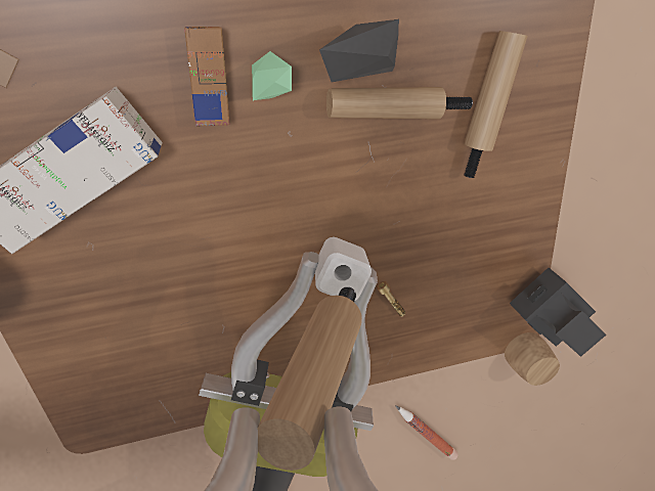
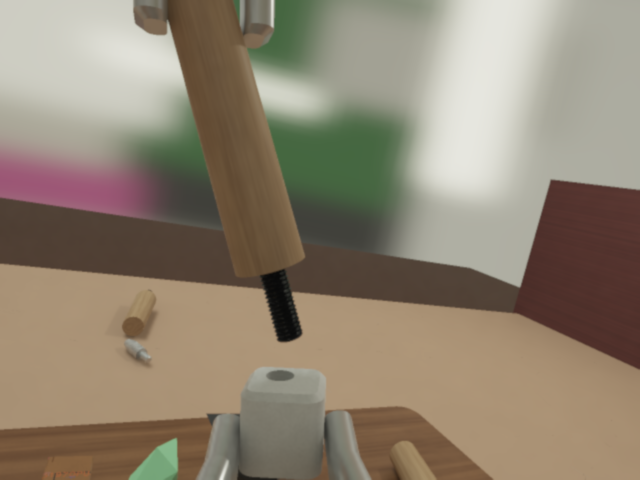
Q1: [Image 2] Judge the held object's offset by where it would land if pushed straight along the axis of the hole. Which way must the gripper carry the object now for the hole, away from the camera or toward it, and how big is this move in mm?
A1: Away from the camera, 4 mm.
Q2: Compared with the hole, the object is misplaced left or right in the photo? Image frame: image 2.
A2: Right
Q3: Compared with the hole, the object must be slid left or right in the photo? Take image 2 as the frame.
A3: Left
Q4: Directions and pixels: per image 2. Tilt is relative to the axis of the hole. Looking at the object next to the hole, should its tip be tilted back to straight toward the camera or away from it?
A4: Its tip should be tilted back toward the camera.
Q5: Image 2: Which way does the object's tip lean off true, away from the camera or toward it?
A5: Away
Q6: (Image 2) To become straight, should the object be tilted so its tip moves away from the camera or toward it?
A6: It should be tilted so its tip moves toward the camera.
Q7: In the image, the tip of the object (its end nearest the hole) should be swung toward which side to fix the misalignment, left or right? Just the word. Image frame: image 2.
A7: left
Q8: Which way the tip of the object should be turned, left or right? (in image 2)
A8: It should be turned to the left.
